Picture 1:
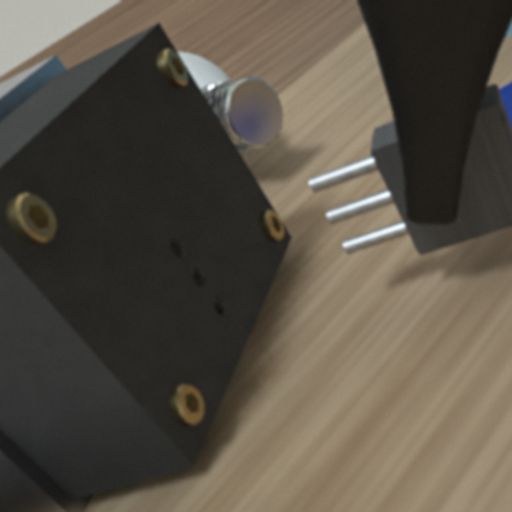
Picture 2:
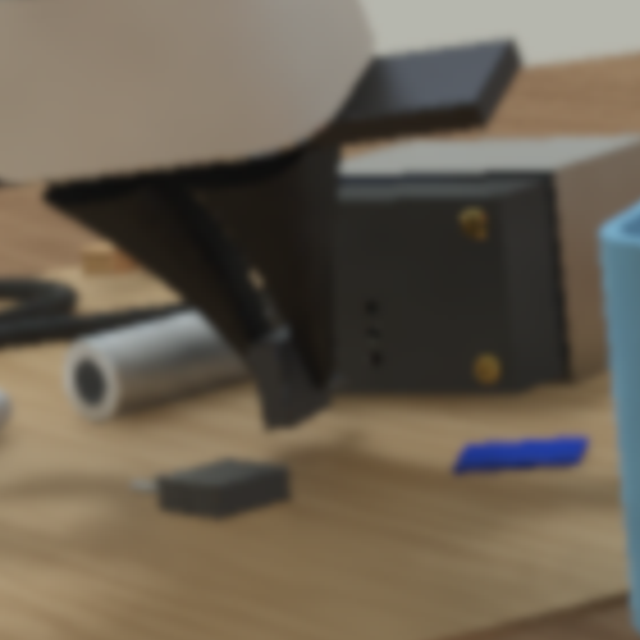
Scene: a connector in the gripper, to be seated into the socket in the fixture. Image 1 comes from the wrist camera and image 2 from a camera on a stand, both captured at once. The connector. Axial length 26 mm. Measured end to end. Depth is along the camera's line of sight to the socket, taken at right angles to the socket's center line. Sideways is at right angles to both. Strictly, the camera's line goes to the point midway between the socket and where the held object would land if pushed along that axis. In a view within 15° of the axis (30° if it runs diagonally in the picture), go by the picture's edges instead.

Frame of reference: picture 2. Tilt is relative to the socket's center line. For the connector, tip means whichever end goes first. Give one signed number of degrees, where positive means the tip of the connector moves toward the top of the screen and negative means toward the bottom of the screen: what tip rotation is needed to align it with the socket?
-4
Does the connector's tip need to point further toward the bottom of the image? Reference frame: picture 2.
Yes
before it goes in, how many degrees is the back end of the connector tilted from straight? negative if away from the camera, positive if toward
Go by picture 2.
+2°
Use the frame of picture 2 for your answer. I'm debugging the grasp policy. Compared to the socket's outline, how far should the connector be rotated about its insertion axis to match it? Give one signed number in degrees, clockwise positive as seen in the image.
4°
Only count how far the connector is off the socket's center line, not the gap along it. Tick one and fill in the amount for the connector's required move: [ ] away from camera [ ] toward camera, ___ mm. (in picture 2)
Away from camera, 3.2 mm
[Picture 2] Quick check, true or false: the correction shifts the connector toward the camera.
False
